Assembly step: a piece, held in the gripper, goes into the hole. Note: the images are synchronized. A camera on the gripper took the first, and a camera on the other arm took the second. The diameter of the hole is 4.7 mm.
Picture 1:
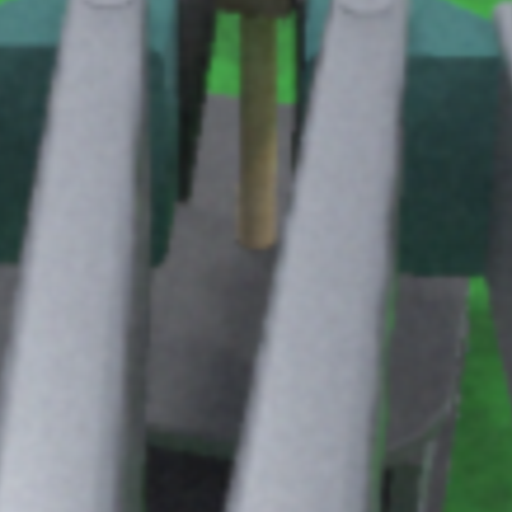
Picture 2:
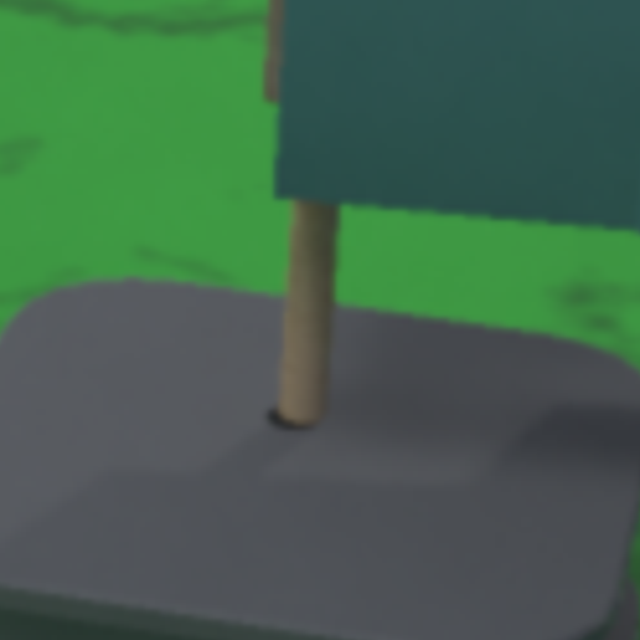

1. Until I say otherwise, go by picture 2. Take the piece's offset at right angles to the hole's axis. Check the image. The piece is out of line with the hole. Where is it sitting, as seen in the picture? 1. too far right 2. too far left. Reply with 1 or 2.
1
